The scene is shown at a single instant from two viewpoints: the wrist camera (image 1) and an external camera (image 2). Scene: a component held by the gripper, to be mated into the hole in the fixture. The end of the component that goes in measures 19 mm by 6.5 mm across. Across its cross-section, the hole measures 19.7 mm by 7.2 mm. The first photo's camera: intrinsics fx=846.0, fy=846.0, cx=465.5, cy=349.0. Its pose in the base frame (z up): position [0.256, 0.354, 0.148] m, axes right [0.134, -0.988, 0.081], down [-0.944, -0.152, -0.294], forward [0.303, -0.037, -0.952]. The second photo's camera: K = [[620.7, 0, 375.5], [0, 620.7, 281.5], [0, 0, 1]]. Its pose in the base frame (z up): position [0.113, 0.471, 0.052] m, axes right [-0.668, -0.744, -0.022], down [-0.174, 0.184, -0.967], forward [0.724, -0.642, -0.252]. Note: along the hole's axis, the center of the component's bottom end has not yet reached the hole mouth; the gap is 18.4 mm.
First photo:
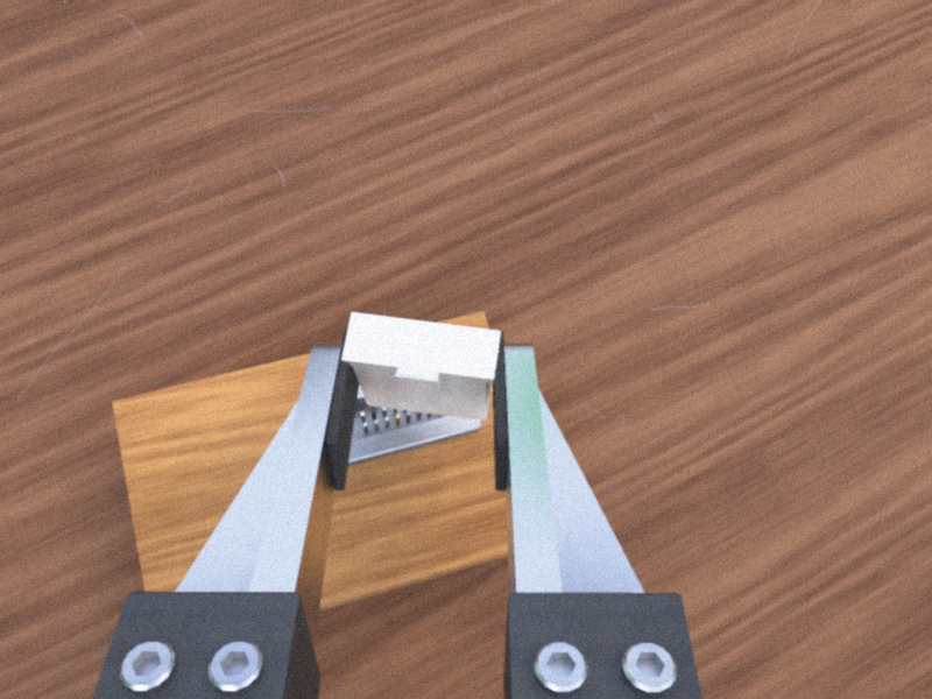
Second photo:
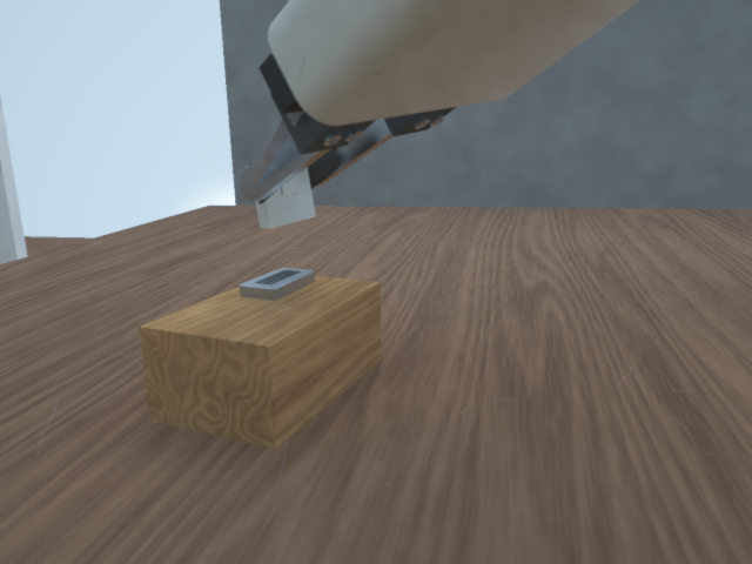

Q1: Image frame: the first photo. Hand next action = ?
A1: Swing the component's rear end 5° right and 4° toward the bottom of the picture, pivoting on its bottom. Turn it 24° counterclockwise, as seen from its rear end. Shift the component 4.1 mm left and 2.1 mm toward the top of the picture. Then push it straight in.

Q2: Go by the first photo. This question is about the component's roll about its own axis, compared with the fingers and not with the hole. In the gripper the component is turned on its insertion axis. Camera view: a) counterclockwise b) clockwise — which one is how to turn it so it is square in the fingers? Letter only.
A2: a

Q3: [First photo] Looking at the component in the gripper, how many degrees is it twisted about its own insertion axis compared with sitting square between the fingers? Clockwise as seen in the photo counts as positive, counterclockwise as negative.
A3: 8°
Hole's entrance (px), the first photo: (402,407)
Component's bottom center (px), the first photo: (429,394)
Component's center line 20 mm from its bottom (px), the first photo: (421,347)
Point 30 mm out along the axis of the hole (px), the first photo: (403,360)
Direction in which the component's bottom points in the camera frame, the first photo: [0.01, 0.37, 0.93]
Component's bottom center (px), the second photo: (288,222)
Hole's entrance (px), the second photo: (278,277)
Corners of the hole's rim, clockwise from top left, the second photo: (252,282), (285,269), (302,271), (271,284)
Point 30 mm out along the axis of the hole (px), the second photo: (272,189)
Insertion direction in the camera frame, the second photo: [0.02, 0.97, 0.25]
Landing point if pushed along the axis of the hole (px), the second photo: (291,275)
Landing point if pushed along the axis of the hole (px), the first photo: (425,419)

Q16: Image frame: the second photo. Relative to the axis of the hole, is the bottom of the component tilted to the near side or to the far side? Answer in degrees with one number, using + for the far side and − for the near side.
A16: 0

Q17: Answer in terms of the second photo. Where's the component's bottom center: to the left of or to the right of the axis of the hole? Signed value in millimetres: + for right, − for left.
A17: +4.5

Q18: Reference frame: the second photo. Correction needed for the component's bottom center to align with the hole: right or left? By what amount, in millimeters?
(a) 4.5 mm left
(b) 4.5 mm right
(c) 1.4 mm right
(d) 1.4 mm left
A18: a
